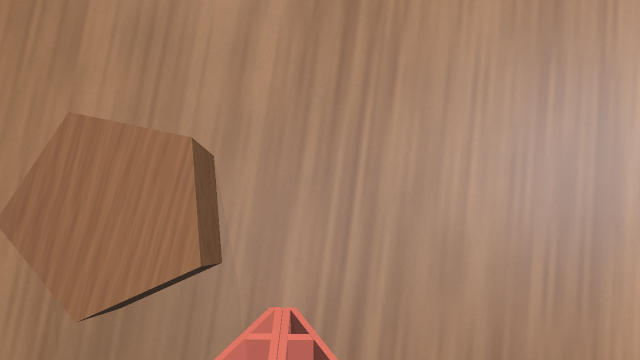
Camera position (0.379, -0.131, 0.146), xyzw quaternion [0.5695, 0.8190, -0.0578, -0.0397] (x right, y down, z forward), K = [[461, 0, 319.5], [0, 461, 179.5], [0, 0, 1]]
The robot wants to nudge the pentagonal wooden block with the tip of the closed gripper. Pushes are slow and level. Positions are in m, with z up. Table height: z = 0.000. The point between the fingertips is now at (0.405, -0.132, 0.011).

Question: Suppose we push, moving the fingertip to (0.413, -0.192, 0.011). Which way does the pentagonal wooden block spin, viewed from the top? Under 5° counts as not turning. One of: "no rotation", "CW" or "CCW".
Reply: CW

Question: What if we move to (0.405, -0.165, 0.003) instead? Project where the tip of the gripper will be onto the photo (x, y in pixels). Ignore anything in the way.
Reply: (184, 287)

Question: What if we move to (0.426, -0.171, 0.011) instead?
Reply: (126, 353)
